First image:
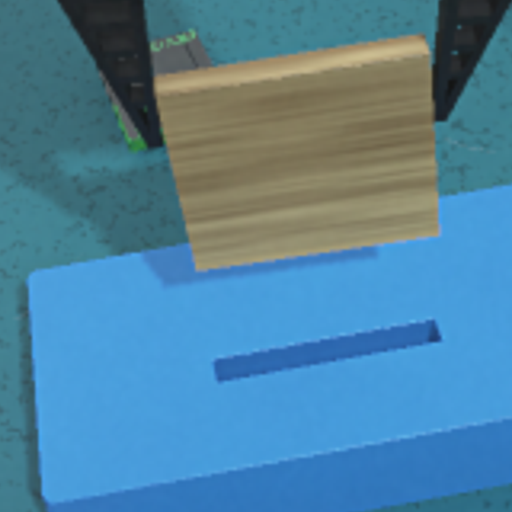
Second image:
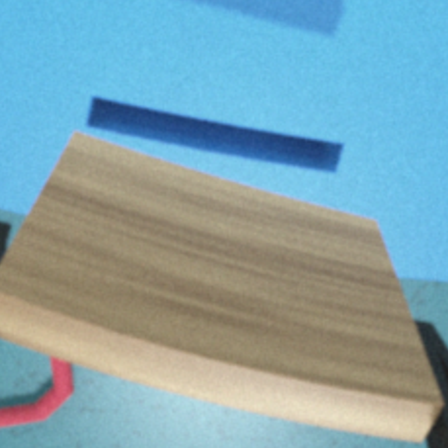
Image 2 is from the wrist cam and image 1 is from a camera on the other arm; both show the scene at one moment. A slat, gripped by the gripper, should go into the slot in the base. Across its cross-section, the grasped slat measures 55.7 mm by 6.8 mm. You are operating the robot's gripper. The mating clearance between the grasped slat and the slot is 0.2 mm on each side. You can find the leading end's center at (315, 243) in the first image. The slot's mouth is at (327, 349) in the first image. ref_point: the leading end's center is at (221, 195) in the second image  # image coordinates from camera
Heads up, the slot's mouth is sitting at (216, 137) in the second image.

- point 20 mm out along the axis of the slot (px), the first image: (323, 295)
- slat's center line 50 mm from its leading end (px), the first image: (291, 77)
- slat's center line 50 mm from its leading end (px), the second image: (214, 365)
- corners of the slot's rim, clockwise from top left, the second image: (91, 96), (343, 144), (335, 172), (86, 126)
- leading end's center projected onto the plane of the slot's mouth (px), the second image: (215, 125)
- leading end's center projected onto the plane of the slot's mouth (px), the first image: (321, 341)

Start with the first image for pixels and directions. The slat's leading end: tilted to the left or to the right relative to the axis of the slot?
right

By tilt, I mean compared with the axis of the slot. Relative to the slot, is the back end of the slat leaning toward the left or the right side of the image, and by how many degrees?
Toward the left side, 3 degrees

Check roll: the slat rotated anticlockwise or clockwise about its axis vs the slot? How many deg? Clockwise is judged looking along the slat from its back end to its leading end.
clockwise, 6°

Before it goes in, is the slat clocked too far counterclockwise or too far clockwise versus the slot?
clockwise

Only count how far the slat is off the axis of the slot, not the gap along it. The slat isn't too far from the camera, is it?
Yes, it is.
